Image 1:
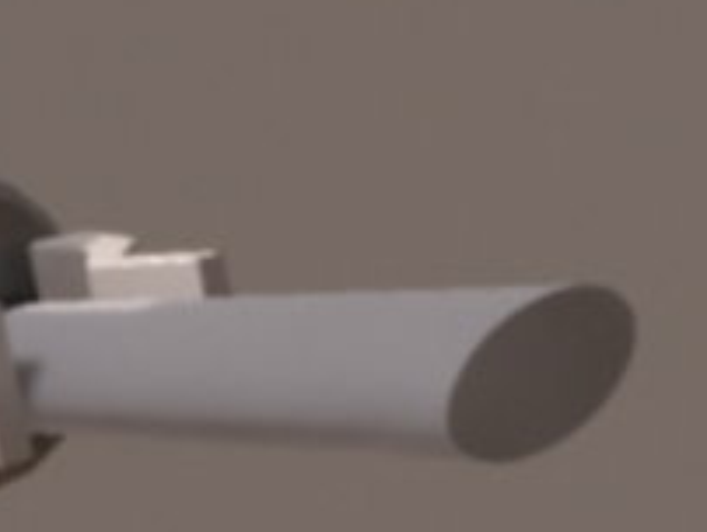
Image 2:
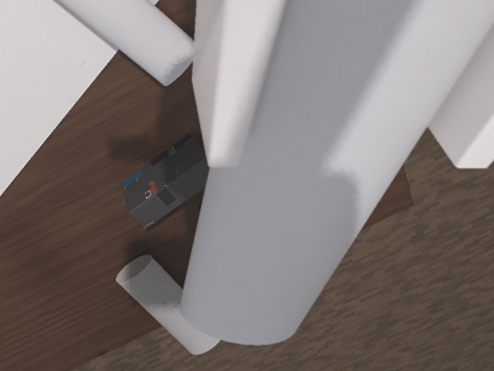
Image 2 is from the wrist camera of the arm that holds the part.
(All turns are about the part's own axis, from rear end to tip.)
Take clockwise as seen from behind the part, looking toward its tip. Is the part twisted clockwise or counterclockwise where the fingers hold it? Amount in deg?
clockwise, 8°
